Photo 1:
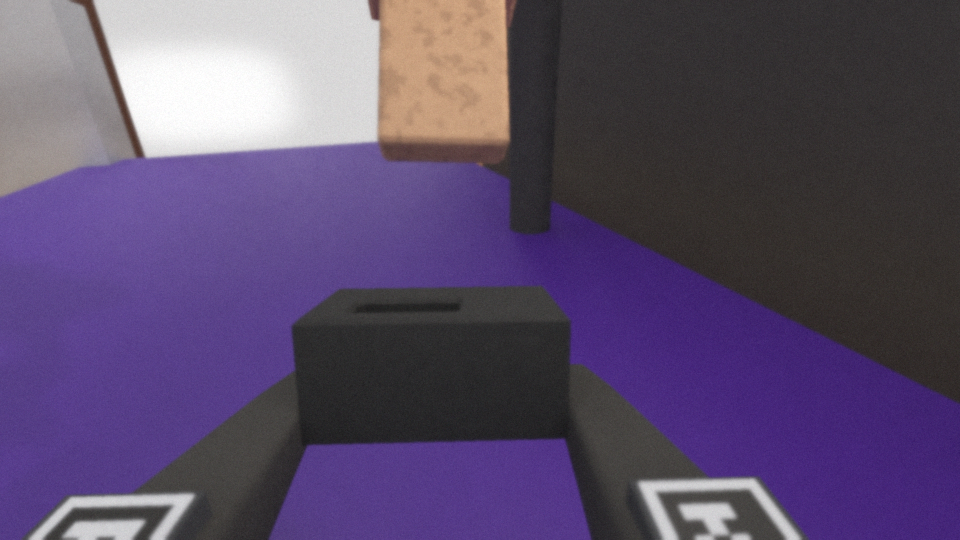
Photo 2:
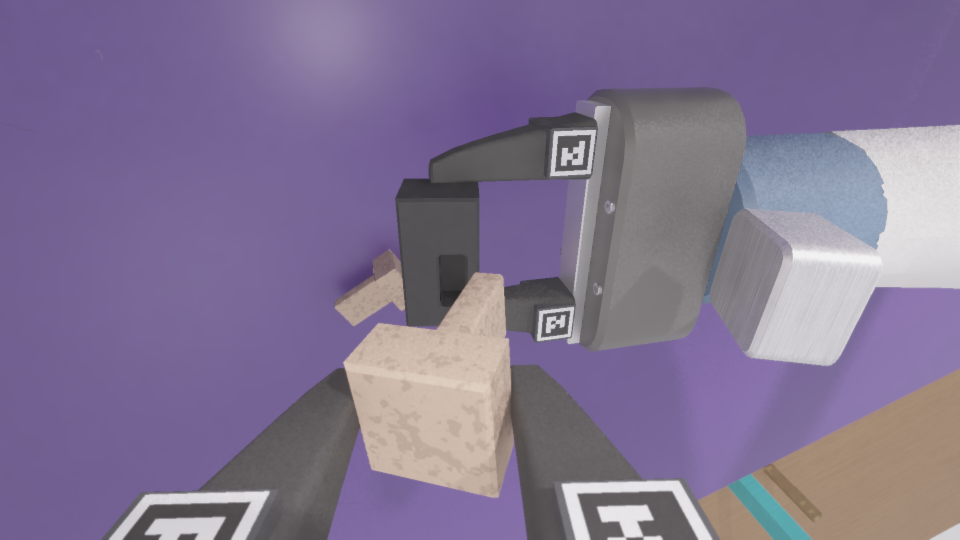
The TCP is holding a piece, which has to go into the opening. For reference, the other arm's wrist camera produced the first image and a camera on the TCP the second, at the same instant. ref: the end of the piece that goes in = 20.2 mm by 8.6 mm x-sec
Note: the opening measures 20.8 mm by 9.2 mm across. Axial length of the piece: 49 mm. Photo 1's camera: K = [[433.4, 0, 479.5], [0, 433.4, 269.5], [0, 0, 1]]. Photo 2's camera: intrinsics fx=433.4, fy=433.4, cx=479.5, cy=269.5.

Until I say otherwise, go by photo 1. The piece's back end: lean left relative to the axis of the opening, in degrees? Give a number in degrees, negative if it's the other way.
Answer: -2
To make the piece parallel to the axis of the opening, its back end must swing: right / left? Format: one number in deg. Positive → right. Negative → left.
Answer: -2
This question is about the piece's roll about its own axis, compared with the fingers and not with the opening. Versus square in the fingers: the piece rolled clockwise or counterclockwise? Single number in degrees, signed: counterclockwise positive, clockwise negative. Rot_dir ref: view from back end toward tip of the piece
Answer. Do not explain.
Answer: +4
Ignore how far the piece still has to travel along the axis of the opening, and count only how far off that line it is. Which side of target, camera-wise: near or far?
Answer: Near.
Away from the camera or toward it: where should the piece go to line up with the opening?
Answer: Away from it
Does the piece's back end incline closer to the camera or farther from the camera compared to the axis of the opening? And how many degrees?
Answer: 19° farther
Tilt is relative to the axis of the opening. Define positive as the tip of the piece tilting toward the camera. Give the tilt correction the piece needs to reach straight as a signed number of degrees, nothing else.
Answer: -19
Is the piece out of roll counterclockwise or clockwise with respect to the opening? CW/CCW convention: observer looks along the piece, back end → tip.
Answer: counterclockwise
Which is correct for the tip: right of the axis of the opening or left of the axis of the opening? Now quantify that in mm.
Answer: 7 mm right
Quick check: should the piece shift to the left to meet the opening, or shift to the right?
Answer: It should shift to the left.
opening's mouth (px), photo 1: [407, 305]
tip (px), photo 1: [443, 153]
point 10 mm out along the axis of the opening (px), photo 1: [405, 254]
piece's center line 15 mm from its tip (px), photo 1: [443, 67]
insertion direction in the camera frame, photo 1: [0.01, 0.99, 0.17]
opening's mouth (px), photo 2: [452, 282]
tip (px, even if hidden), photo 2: [490, 304]
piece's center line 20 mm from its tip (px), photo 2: [468, 345]
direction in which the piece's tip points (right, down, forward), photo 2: [0.29, -0.44, 0.85]
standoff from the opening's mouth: 28 mm
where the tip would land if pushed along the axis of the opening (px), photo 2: [486, 260]
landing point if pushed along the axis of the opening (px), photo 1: [447, 321]
